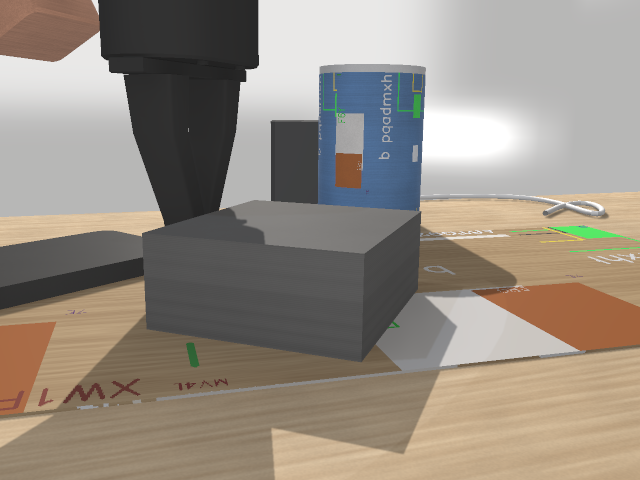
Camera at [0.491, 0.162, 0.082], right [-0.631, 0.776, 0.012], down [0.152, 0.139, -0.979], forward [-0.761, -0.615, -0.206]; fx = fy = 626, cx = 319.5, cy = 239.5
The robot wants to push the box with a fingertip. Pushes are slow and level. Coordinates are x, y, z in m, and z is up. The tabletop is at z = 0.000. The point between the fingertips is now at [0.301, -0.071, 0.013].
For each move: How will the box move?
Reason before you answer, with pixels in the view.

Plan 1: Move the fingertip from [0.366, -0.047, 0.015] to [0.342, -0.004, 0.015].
Center of mass: [296, 264]
Path: [98, 284] to [223, 292]
Looking along the push, its line passes 0.035 m right of the center of mass.
Pushing on the right turns it counterclockwise.
Answer: It slides, and turns counterclockwise by about 20° (seen from above).
